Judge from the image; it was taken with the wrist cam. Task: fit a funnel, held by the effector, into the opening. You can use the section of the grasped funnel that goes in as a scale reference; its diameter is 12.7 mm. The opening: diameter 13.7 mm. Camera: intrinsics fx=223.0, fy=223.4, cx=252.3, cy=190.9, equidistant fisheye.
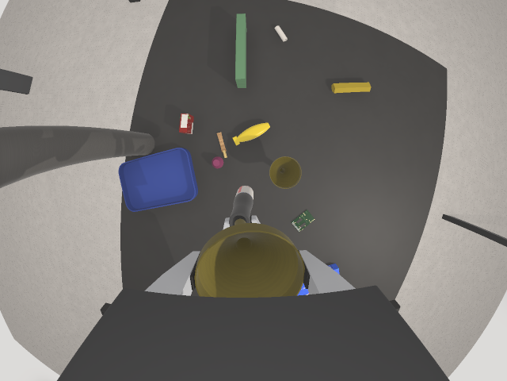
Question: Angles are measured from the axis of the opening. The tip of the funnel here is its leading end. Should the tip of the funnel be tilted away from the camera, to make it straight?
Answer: No
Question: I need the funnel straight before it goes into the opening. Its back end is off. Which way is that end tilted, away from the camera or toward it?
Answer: Toward the camera.
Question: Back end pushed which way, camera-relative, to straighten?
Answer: Away from the camera.
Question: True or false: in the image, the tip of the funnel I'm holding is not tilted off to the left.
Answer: False
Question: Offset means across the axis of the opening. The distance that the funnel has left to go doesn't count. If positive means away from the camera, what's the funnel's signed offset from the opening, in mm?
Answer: -1.8 mm
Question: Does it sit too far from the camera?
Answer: No.
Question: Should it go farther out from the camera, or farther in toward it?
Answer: Farther out from the camera, 1.8 mm.
